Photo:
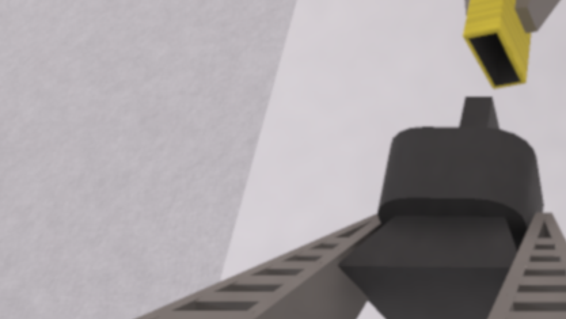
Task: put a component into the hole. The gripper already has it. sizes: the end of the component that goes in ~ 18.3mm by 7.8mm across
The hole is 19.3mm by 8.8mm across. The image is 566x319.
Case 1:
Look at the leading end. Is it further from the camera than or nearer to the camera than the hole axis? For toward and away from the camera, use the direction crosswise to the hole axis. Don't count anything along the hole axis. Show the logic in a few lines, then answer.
Leading end at [484, 116], hole at [495, 61]
Gap along the axis ≈ 12.0 mm
Pushed straight in, it lands at [489, 88]
Its miss has a component of 28.3 px further from the camera
Scale that way ≈ 2.39 px/mm
Offset = 28.3 / 2.39 = 11.8 mm
Answer: Further
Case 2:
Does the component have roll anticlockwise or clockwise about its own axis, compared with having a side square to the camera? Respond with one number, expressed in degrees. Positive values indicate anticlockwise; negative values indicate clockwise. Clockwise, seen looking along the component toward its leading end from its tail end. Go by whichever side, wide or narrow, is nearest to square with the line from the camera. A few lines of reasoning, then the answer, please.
Across its leading end, its midline runs from [472, 116] to [497, 117]
Square to the camera, that would run from [472, 114] to [497, 119]
So it's rolled about 16° anticlockwise
Answer: 16
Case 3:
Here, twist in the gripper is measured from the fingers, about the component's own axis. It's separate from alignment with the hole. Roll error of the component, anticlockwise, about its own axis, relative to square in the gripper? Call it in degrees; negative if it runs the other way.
-1
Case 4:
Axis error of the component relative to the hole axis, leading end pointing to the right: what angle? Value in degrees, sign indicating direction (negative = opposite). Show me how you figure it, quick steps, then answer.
Leading end at [484, 116]
50 mm back along its center line: [458, 266]
If it were straight, that would be at [461, 266]
The difference has a component of 3.1 px to the left
At about 4.14 px/mm, that's 3.1 / 4.14 = 0.7 mm
Its tail end leans asin(0.7 / 50) = 1° that way, so its leading end points to the right
Answer: 1
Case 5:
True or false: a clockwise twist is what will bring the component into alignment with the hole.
False
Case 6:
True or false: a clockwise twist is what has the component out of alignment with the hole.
True
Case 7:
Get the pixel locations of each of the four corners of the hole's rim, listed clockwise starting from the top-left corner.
[467, 38], [496, 32], [521, 81], [495, 86]
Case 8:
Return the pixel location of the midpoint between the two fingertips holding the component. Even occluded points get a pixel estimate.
[467, 228]
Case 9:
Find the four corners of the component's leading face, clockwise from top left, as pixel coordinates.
[466, 96], [492, 96], [501, 135], [477, 135]
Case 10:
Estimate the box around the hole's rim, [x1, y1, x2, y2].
[467, 32, 521, 86]
